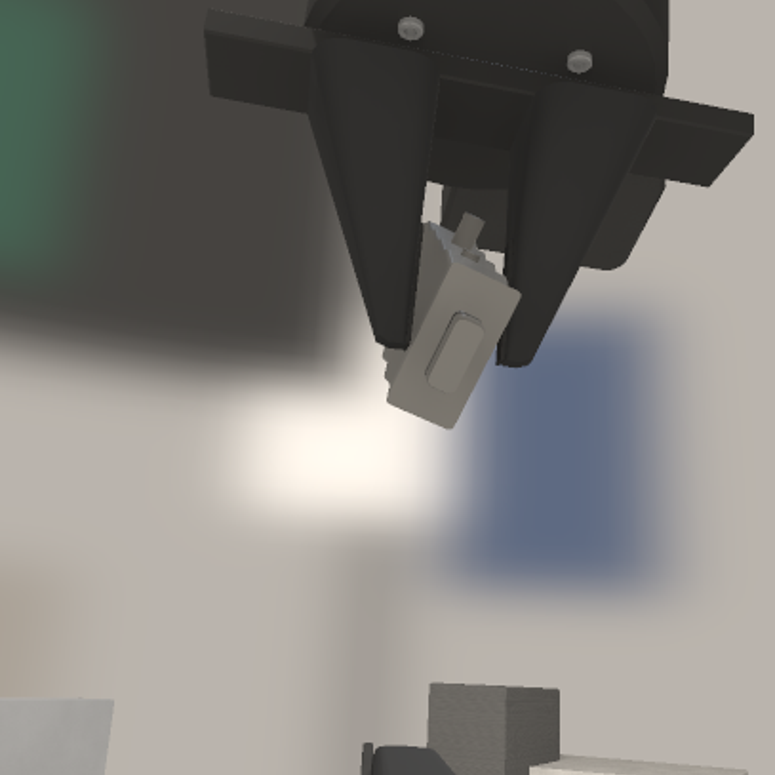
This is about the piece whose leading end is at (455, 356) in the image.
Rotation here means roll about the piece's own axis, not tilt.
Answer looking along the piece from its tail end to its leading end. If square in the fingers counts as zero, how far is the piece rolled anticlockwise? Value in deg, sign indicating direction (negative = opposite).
15
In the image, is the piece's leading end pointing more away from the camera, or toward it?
toward
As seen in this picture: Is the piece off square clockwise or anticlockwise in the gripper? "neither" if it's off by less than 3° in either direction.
clockwise
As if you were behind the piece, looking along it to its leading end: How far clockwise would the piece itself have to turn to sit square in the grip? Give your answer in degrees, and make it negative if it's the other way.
15
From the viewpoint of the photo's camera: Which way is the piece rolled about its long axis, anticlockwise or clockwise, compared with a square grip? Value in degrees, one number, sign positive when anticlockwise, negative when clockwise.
-15
